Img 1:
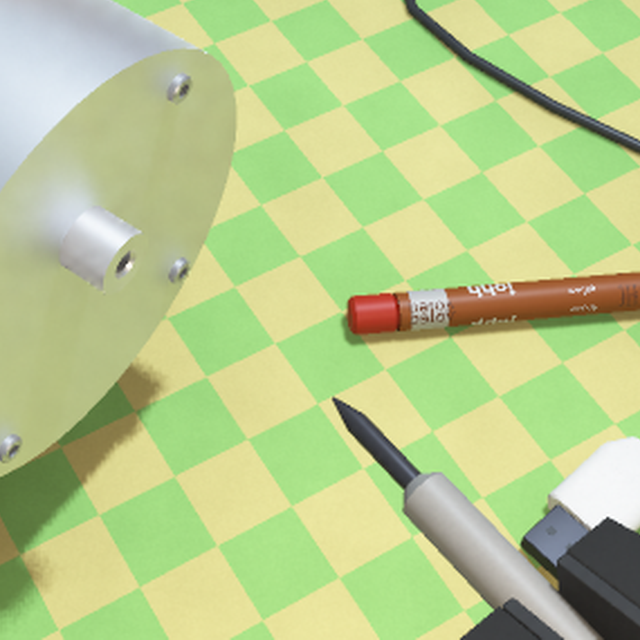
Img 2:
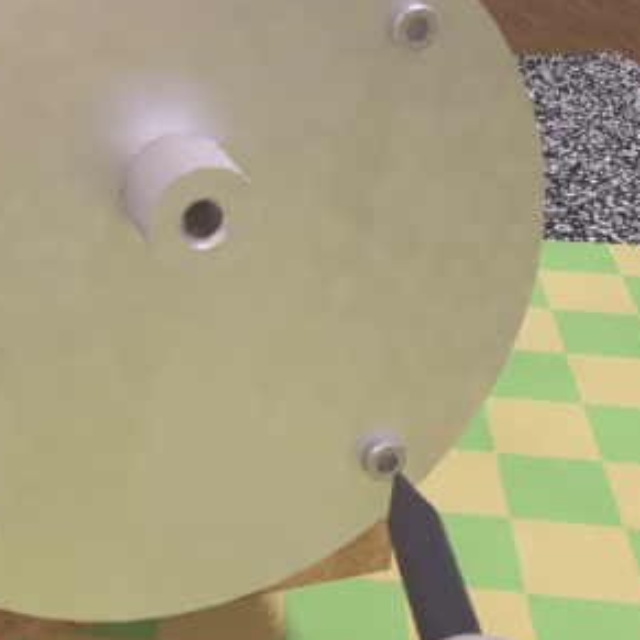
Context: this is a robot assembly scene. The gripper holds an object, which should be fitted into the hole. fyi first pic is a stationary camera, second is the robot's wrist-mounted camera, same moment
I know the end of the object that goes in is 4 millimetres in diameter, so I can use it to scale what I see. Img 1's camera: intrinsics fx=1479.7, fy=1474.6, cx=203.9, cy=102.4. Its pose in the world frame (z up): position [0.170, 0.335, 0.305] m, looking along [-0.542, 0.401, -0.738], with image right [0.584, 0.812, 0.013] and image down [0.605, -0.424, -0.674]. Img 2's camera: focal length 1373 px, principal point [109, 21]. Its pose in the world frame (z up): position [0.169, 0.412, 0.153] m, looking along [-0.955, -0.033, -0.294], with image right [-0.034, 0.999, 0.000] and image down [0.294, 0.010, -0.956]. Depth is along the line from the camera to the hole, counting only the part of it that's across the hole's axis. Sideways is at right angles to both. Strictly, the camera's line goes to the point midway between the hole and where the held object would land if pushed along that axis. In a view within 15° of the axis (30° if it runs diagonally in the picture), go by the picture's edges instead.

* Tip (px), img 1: [332, 397]
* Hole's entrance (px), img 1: [125, 264]
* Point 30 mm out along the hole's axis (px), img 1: [261, 351]
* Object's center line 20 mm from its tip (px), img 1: [414, 484]
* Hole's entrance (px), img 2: [205, 222]
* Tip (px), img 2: [397, 474]
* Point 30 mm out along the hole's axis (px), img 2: [319, 369]
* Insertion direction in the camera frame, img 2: [-0.26, -0.28, 0.92]
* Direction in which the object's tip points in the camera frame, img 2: [0.00, -0.29, 0.96]
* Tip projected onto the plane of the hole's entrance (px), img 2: [206, 227]
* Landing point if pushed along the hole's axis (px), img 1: [126, 265]
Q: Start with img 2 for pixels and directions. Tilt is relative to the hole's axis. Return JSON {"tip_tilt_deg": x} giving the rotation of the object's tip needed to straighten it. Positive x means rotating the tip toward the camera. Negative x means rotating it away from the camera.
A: {"tip_tilt_deg": 9}
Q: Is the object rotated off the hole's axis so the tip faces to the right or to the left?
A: Right
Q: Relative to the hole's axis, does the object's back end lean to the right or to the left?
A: Left
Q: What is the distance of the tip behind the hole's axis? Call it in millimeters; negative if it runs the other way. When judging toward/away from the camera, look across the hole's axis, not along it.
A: 0.5
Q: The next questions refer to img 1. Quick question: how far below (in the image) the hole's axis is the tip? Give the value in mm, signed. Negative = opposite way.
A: 0.1
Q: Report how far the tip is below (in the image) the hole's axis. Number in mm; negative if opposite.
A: 0.1
